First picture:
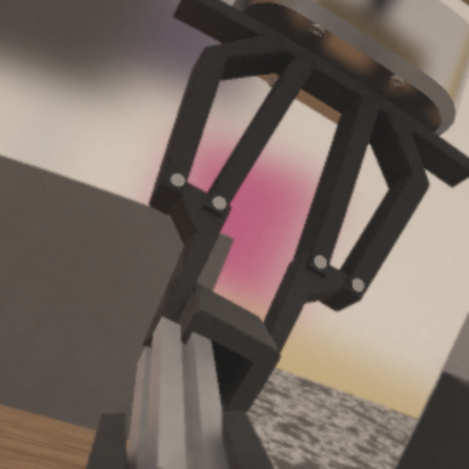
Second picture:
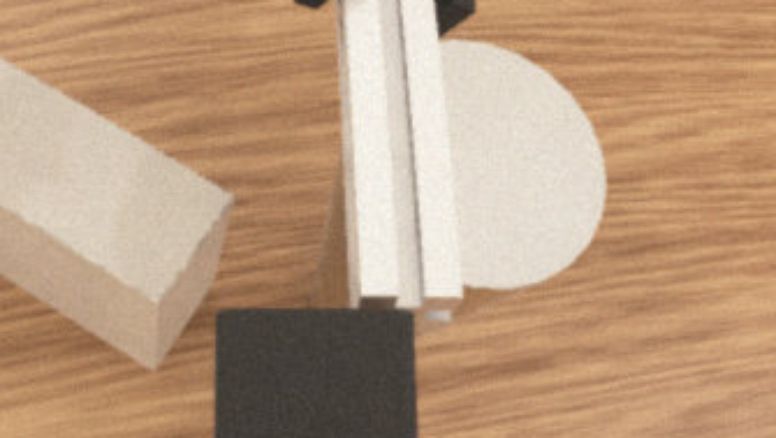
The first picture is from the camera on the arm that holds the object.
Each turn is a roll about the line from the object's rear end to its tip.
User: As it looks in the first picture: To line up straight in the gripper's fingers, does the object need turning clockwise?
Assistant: No

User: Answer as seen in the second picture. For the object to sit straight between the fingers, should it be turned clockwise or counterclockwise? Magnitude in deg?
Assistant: Clockwise, 27 deg

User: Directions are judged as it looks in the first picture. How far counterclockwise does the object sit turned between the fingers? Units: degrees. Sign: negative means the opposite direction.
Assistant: -27

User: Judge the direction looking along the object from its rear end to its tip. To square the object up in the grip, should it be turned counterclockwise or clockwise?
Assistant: Counterclockwise
